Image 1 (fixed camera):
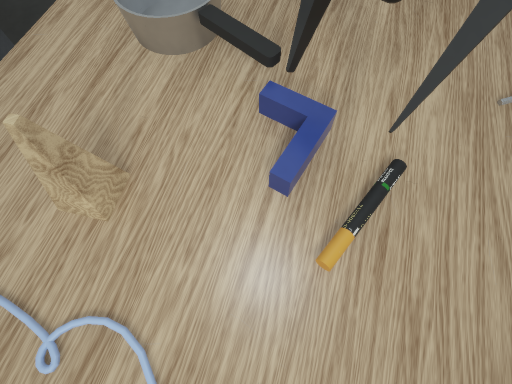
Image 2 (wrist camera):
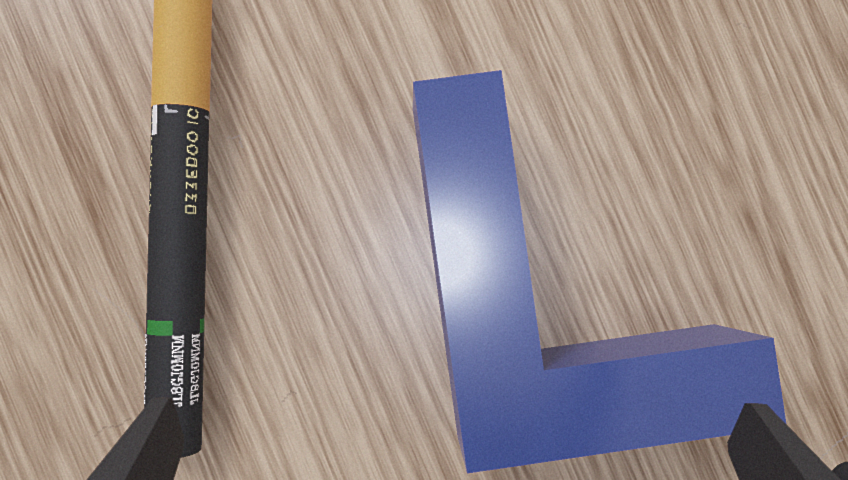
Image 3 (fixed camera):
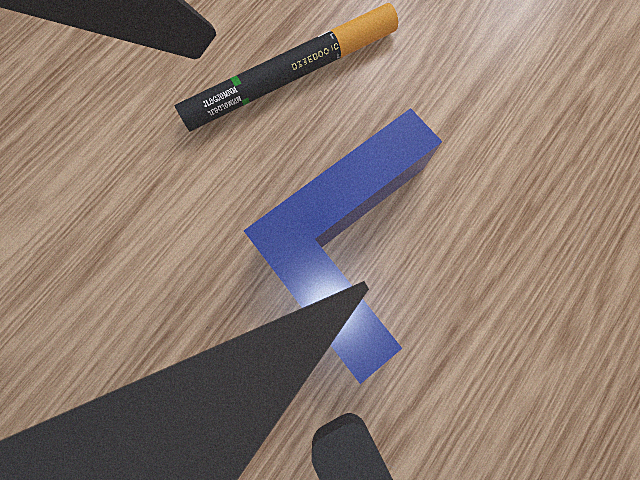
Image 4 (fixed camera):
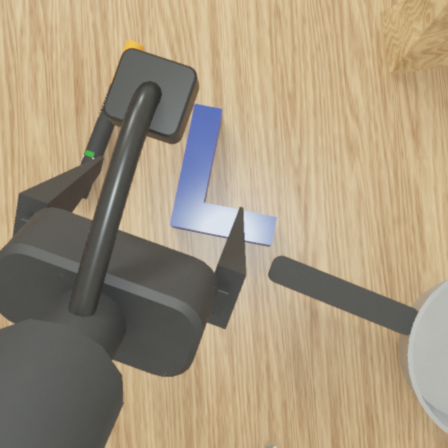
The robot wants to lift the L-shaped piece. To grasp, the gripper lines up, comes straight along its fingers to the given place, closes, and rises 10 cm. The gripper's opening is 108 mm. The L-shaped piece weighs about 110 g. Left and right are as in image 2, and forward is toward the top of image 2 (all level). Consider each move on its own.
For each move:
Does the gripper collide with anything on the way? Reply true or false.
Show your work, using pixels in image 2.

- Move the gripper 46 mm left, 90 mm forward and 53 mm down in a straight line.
Path of the gripper's tip: (459, 420) to (279, 47)
Height above the table: 72 mm to 19 mm
After 92 mm, a finger hits the L-shaped piece at (511, 147).
Answer: true

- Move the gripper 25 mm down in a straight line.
Path of the gripper's tip: (459, 420) to (451, 392)
Height above the table: 72 mm to 47 mm
Nothing is in the way.
Answer: false
